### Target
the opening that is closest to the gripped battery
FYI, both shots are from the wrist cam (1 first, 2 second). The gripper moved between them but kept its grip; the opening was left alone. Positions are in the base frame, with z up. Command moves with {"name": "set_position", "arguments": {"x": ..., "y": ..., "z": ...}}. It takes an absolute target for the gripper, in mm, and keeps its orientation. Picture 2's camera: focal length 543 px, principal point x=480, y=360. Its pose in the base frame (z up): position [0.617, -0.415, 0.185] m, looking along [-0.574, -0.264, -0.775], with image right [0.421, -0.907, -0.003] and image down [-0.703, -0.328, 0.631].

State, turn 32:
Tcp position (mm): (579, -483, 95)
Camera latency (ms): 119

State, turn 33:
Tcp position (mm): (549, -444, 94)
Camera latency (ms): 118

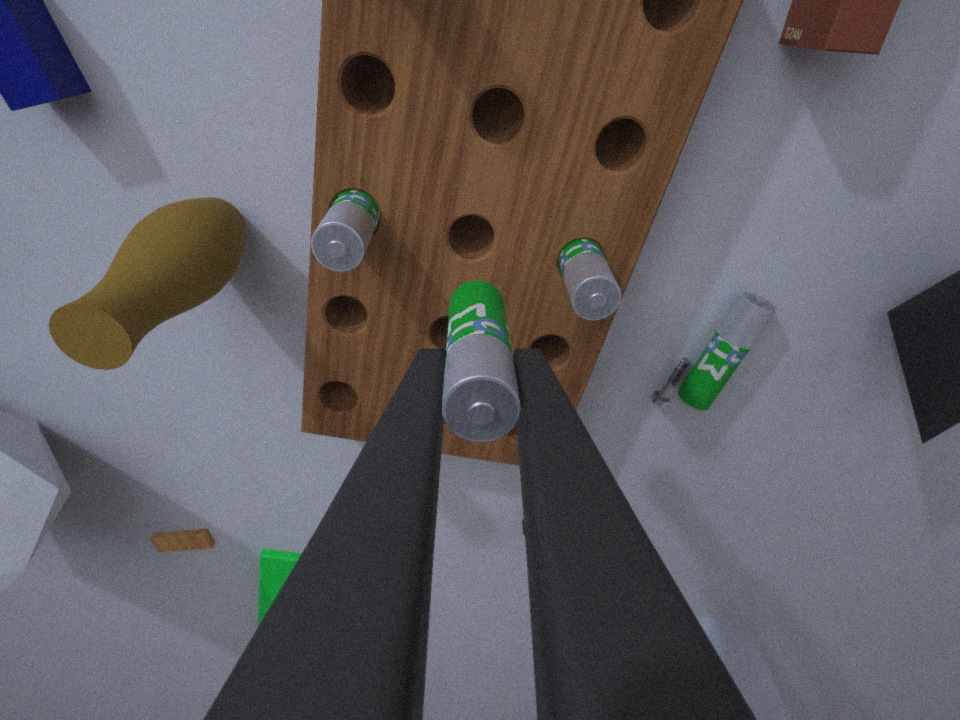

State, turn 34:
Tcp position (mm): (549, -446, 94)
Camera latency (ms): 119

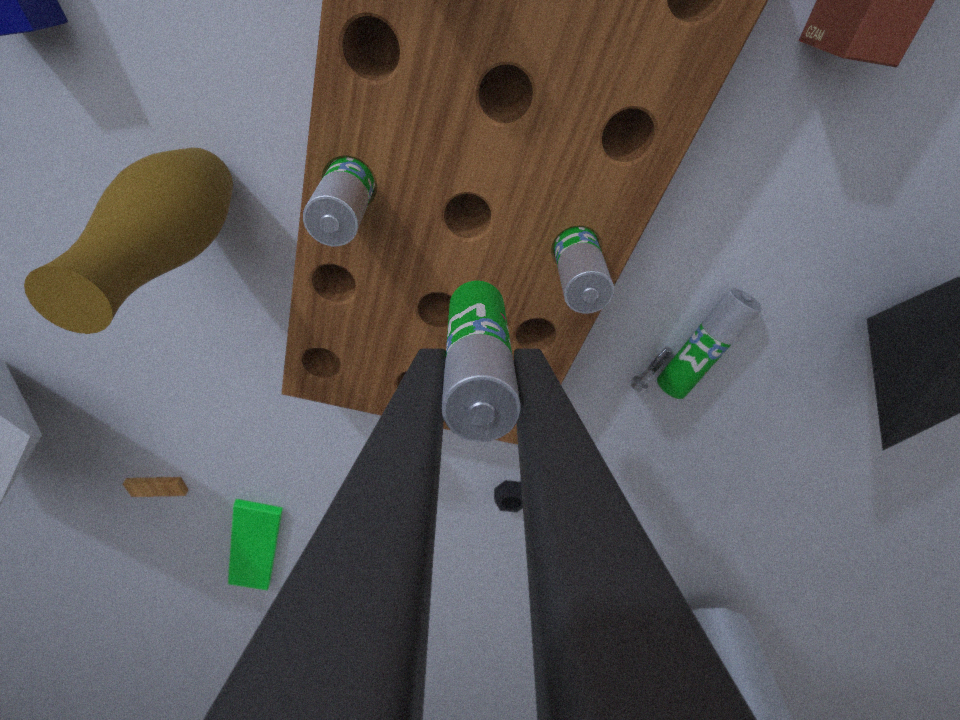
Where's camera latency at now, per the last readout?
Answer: 119 ms
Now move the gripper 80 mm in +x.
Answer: {"name": "set_position", "arguments": {"x": 629, "y": -446, "z": 94}}
